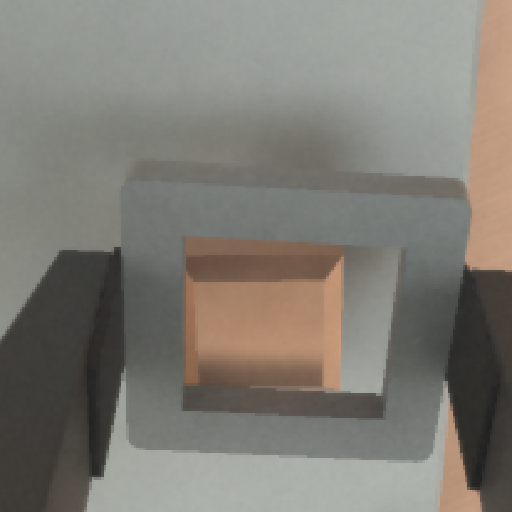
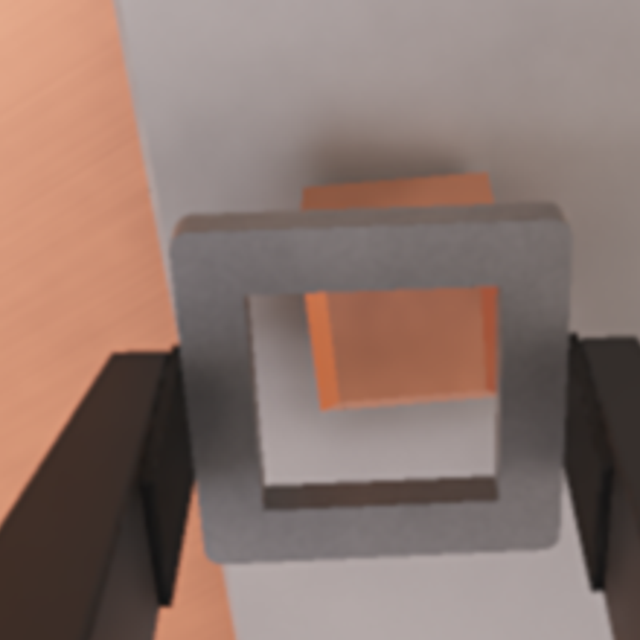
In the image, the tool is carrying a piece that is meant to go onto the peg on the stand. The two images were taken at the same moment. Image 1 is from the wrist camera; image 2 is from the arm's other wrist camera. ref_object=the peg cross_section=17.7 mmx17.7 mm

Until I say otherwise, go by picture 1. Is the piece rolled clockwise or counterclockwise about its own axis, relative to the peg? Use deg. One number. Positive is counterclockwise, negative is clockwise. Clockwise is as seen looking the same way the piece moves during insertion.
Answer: -3
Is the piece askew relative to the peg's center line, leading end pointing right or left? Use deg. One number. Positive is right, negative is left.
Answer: 1
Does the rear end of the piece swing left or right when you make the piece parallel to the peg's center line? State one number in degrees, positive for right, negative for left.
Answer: 1
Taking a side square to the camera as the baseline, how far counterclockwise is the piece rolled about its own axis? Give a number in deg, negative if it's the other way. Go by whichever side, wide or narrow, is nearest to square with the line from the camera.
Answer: -2
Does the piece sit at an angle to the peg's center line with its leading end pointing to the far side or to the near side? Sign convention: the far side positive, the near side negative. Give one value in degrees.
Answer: -2
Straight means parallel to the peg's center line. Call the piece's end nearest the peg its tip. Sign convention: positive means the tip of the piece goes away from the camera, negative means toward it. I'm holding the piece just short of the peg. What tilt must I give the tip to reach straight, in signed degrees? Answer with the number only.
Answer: 2
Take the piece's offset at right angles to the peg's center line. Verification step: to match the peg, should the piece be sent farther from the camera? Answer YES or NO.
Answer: YES
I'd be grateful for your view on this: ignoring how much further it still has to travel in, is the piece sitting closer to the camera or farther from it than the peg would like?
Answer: closer
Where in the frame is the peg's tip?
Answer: (260, 335)
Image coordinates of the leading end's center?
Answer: (289, 308)
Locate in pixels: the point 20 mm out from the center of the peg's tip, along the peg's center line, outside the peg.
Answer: (256, 455)
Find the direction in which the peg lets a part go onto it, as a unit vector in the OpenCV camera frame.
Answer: [-0.03, -0.54, 0.84]
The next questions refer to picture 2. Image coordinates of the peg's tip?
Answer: (407, 332)
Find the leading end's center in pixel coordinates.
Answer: (376, 379)
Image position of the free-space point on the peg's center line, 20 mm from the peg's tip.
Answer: (415, 455)
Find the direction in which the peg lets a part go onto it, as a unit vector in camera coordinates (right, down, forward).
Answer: [-0.04, -0.53, 0.85]
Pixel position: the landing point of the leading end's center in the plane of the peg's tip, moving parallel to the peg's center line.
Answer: (376, 374)
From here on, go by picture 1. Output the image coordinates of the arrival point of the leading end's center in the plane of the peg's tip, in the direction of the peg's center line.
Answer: (289, 303)
